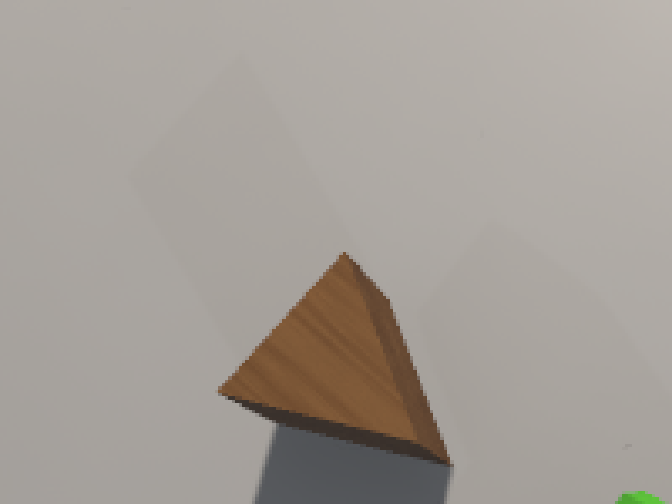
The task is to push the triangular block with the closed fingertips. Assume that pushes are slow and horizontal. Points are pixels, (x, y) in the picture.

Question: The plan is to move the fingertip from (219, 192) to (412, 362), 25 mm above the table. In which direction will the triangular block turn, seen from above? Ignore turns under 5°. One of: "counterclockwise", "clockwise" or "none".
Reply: clockwise
